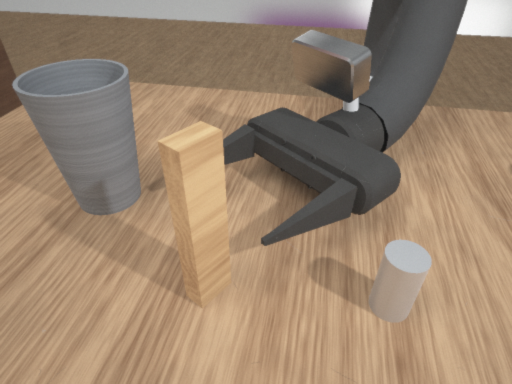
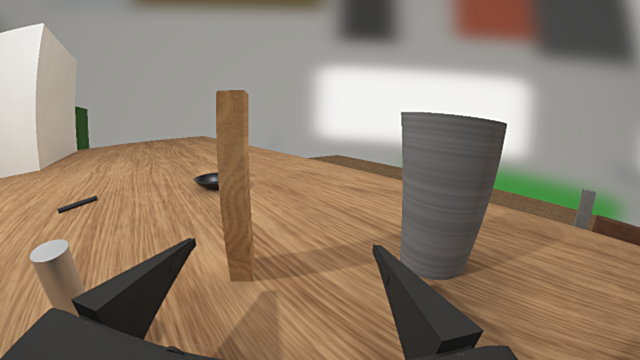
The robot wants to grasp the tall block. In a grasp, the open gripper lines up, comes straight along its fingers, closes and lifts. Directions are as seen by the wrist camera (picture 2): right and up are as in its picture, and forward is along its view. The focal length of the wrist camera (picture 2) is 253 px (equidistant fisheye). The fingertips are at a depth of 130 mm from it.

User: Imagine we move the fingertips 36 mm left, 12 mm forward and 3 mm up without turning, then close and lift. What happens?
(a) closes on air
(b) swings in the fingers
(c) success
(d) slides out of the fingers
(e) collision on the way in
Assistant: a

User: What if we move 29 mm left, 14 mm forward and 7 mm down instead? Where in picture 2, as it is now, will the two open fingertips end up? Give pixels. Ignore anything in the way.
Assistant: [169, 244] and [319, 254]

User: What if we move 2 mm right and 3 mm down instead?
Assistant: [199, 247] and [376, 253]

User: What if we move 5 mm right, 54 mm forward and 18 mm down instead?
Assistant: [234, 249] and [363, 252]

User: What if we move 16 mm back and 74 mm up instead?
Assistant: [183, 103] and [379, 103]
